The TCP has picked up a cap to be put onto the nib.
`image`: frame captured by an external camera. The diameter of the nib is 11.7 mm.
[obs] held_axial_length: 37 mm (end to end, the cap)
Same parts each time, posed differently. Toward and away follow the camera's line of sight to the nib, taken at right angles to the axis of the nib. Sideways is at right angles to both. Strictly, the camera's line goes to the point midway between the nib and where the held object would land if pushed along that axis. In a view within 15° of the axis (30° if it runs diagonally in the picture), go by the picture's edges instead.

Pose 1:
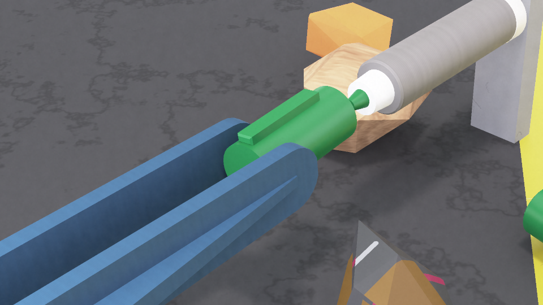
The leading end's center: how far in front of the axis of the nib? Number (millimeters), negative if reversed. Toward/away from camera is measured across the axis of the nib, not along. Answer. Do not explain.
-1.8
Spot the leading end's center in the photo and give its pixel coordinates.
(333, 112)
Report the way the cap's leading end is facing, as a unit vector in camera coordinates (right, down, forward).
[0.64, -0.45, 0.62]

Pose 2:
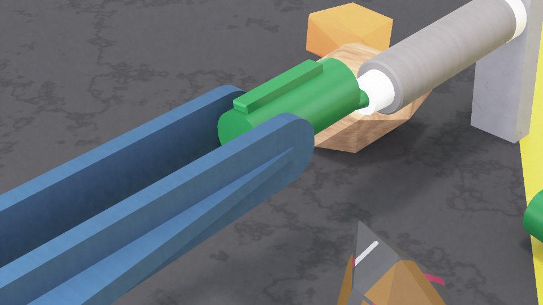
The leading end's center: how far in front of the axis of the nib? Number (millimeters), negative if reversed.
8.5
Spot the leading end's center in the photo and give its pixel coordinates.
(337, 85)
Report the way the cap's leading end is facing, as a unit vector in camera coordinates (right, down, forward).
[0.70, -0.42, 0.58]

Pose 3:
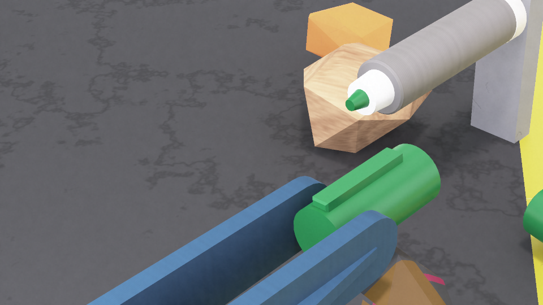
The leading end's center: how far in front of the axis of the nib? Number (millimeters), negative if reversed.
20.8
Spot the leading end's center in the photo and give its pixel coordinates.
(415, 172)
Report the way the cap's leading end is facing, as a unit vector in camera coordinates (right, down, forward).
[0.70, -0.42, 0.58]

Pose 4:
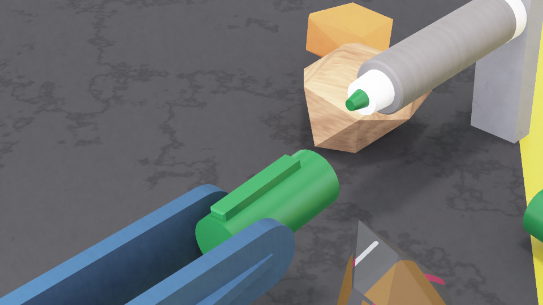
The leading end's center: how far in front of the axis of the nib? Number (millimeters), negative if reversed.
2.4
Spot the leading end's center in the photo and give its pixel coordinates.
(315, 176)
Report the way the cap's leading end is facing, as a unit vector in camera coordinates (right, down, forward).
[0.66, -0.46, 0.59]

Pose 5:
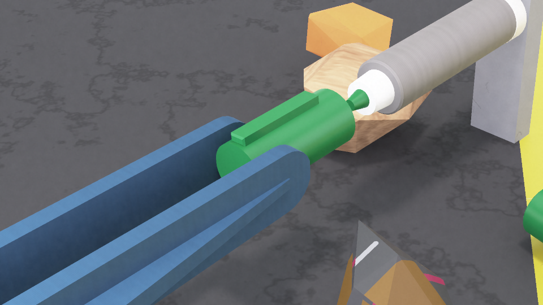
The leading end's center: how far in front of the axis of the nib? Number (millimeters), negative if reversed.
0.0
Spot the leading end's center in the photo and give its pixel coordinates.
(333, 115)
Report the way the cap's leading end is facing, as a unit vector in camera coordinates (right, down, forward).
[0.70, -0.42, 0.58]

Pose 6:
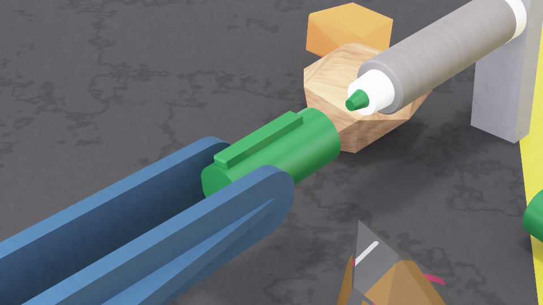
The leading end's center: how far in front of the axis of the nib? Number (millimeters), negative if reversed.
-5.0
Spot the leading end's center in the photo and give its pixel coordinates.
(319, 133)
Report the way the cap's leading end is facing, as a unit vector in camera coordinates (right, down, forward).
[0.72, -0.44, 0.54]

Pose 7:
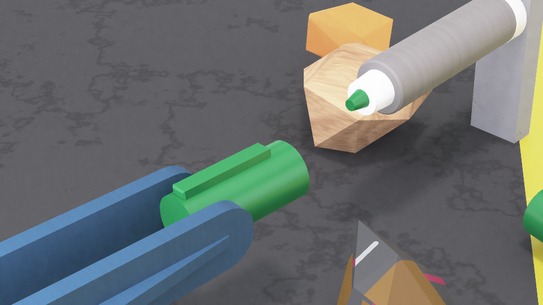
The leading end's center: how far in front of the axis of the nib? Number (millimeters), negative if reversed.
-3.7
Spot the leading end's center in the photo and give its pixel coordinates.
(289, 168)
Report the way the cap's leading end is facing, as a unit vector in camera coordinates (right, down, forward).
[0.76, -0.38, 0.53]

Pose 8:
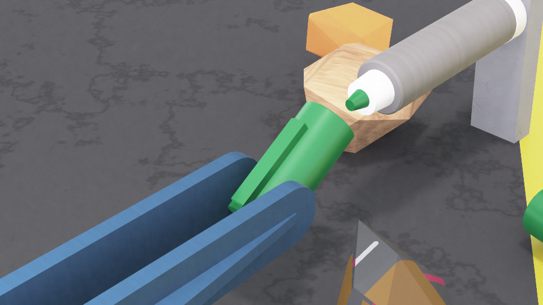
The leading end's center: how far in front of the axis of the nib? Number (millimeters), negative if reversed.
-2.2
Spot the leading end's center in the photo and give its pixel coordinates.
(330, 119)
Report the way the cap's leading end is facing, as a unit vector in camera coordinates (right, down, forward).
[0.59, -0.78, 0.19]
